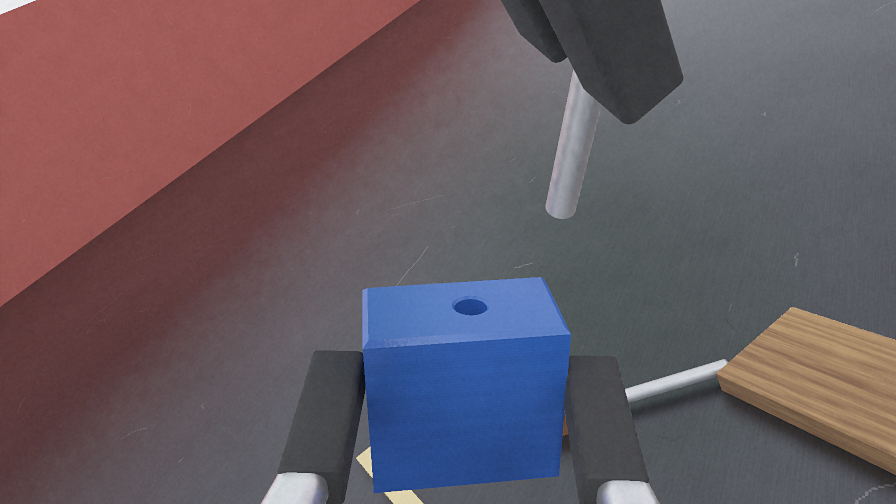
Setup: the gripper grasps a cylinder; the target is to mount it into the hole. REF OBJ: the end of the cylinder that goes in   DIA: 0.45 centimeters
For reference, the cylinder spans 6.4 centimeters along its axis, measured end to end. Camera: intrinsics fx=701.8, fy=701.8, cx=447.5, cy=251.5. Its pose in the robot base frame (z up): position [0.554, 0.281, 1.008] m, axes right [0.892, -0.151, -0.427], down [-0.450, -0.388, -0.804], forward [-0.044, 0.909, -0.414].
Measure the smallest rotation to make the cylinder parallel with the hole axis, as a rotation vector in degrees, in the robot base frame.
[-18, 0, 8]
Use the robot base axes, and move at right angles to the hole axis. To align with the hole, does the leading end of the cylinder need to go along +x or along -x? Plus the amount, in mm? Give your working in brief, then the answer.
Move right ≈ -14.1 mm, along [0.88, -0.25, -0.42]
Move farther from the camera ≈ 10.7 mm, along [0.25, 0.97, -0.05]
x: -14.1 × 0.88 + 10.7 × 0.25 = -9.7 mm
=> 9.7 mm -x
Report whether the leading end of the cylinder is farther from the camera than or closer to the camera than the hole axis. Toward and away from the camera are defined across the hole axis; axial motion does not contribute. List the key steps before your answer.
Tip at (559, 211), hole at (470, 305)
Gap along the axis ≈ 23.8 mm
Pushed straight in, it lands at (550, 342)
Its miss has a component of 33.4 px closer to the camera
Scale that way ≈ 3.11 px/mm
Offset = 33.4 / 3.11 = 10.7 mm
=> Closer
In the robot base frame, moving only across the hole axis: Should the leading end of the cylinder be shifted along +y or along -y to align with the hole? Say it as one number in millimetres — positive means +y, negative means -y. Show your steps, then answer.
Move right ≈ -14.1 mm, along [0.88, -0.25, -0.42]
Move farther from the camera ≈ 10.7 mm, along [0.25, 0.97, -0.05]
y: -14.1 × -0.25 + 10.7 × 0.97 = 13.9 mm
=> 13.9
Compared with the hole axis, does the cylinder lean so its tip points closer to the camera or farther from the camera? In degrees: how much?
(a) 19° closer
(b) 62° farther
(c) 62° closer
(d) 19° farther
d
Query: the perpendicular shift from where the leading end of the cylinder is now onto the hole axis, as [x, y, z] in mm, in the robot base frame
[-9.6, 13.9, 5.4]
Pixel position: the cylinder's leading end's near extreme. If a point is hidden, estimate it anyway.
(559, 218)
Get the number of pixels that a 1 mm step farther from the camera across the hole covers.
2.9
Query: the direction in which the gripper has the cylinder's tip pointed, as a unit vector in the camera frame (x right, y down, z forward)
[-0.05, 0.69, 0.72]
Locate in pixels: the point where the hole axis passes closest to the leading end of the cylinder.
(471, 182)
